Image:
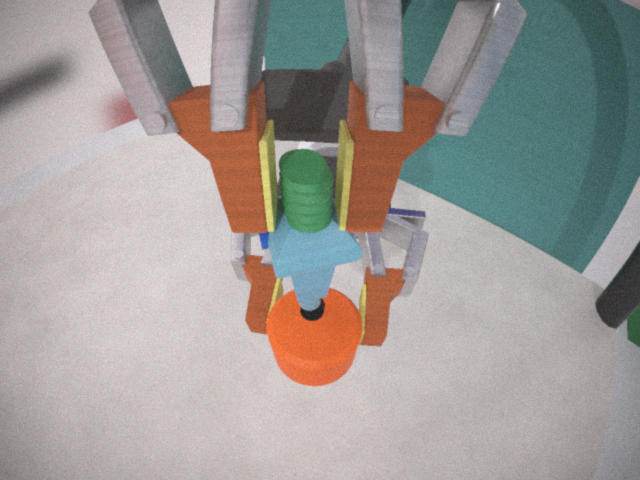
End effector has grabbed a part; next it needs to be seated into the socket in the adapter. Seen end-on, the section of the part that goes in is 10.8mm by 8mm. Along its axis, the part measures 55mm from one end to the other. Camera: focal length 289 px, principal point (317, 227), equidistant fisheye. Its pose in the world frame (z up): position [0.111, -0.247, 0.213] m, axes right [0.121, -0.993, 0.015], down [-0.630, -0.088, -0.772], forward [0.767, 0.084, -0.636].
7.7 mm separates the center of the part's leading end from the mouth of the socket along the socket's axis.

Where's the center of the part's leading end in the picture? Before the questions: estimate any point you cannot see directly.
(308, 298)

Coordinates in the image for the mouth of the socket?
(312, 307)

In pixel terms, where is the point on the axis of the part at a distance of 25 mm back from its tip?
(307, 253)

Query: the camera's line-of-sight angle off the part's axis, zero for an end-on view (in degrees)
32.9

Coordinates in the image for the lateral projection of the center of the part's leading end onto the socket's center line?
(312, 296)

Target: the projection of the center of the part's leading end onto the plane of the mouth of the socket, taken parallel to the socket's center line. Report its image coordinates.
(308, 309)

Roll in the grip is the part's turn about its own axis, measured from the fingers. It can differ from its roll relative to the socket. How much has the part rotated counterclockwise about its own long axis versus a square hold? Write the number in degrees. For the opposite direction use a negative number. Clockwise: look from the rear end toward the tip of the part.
14.9

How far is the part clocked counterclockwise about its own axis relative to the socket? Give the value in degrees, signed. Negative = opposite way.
23.6

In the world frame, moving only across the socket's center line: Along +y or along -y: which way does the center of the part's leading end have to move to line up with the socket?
-y

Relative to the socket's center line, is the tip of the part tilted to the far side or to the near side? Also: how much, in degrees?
0.0 degrees

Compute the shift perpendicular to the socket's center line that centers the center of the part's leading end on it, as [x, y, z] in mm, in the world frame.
[1.0, -1.3, 0.1]

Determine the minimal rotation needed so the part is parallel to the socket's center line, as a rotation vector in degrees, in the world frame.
[0, 0, 0]

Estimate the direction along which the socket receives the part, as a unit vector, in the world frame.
[0.06, 0.00, -1.00]

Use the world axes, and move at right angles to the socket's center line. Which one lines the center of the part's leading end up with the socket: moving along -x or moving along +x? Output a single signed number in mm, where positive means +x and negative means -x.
1

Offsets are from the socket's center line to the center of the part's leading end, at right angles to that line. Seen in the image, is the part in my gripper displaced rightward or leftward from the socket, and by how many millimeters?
Leftward, 1 mm

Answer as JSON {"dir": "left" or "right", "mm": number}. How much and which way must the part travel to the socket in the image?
{"dir": "right", "mm": 1}
